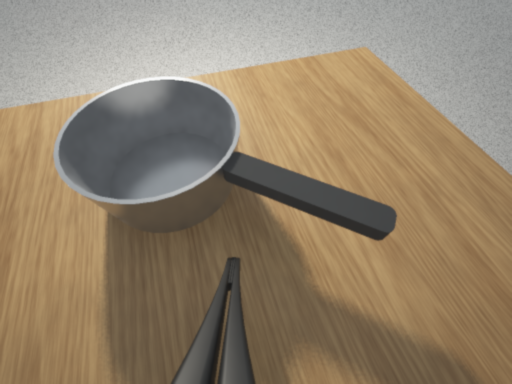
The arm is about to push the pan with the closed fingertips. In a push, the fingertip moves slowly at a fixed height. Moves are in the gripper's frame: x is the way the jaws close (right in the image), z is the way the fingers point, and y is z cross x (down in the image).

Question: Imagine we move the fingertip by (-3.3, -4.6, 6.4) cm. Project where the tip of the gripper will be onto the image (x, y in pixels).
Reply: (202, 172)

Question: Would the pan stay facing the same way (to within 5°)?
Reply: No.

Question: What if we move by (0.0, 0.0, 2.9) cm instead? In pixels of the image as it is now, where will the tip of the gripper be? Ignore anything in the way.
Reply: (237, 239)

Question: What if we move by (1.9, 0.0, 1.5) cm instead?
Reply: (259, 249)

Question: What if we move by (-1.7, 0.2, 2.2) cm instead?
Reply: (215, 245)

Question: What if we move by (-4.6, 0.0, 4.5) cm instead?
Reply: (186, 229)

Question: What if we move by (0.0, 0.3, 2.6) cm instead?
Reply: (236, 244)

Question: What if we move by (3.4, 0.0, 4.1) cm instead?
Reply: (277, 232)
